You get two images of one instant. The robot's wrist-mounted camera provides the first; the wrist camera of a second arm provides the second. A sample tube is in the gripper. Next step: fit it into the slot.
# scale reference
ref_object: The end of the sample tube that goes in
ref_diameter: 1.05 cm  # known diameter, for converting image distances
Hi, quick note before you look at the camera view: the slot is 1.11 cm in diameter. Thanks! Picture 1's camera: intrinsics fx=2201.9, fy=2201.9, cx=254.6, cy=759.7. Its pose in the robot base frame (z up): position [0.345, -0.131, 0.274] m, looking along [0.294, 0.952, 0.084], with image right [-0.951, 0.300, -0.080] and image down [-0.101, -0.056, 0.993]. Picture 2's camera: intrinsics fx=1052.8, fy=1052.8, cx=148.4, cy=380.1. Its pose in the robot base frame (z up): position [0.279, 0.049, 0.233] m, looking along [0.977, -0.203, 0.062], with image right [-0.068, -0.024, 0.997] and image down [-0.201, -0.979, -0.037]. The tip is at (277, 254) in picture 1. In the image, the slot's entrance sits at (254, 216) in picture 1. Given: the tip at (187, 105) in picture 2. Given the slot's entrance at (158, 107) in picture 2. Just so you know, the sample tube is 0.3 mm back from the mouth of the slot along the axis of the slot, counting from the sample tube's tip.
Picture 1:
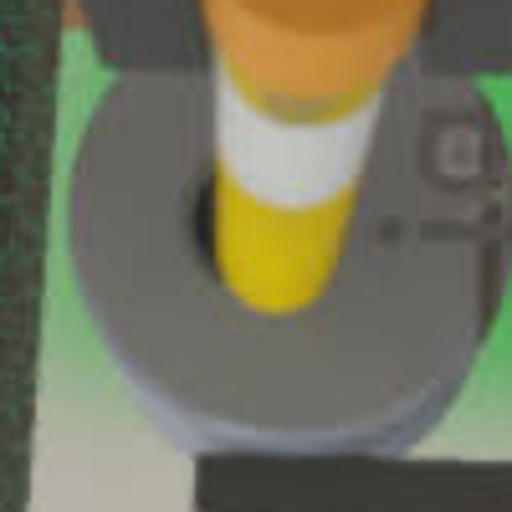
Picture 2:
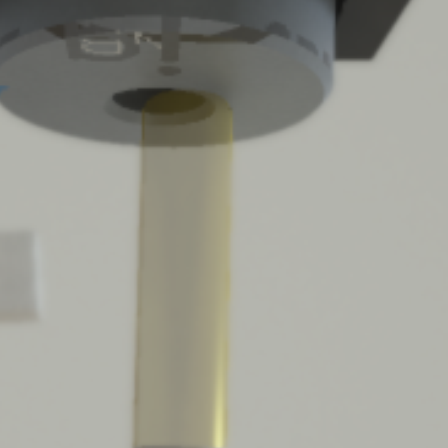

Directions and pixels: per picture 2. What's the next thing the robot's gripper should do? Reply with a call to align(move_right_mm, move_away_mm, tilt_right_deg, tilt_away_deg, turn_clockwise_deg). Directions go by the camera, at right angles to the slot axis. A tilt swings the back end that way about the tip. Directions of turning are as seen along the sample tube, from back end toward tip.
align(-3.4, 2.0, 0, 2, 0)
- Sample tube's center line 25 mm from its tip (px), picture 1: (286, 183)
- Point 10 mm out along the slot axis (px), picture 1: (252, 188)
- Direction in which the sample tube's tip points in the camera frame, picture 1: [-0.02, -0.01, 1.00]
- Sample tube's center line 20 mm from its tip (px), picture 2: (183, 274)
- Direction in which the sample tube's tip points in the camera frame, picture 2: [0.03, -0.99, 0.12]
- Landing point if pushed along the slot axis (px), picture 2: (187, 102)
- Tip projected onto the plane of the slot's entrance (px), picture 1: (277, 254)
